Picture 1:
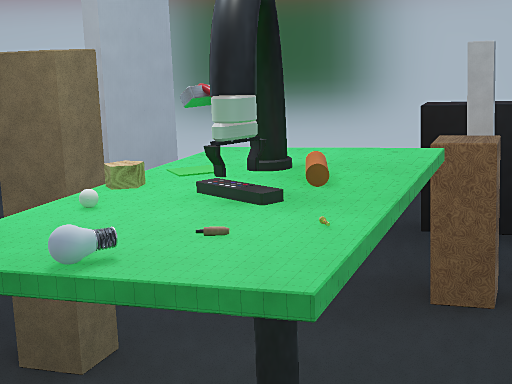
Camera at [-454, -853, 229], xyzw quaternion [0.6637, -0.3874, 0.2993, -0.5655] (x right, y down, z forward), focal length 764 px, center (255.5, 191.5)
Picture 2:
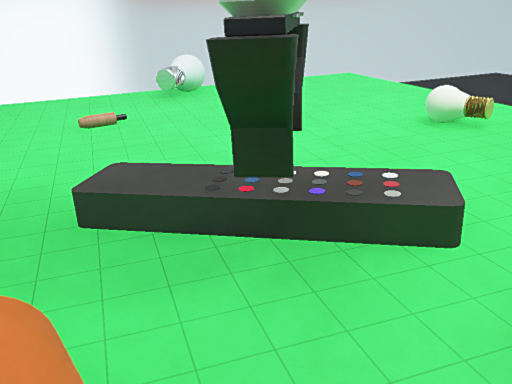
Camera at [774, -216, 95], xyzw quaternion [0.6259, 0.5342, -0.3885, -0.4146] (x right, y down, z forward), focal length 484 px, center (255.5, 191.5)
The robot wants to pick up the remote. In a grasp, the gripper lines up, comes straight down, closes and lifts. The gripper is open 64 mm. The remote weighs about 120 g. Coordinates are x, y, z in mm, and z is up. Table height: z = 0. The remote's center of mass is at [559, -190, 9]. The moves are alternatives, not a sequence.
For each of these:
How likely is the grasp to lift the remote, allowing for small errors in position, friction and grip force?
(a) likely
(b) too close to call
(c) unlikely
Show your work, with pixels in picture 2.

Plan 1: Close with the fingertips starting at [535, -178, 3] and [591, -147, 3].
Open fingertips: [277, 192] and [369, 231]
Their height above the table: 3 mm
Way in: a finger hits the remote at [354, 203].
Answer: c

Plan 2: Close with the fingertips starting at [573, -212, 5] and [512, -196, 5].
Open fingertips: [216, 222] and [239, 176]
Their height above the table: 5 mm
Way in: a finger hits the remote at [192, 196].
Answer: c

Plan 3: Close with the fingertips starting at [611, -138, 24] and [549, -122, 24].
Open fingertips: [411, 200] and [390, 152]
Their height above the table: 24 mm
Way in: clear.
Between the pads: nothing. They close 5 mm short of it.
Answer: c

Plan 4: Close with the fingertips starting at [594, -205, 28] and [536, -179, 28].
Open fingertips: [232, 191] and [273, 147]
Their height above the table: 28 mm
Way in: clear.
Between the pads: nothing. They close 9 mm short of it.
Answer: c
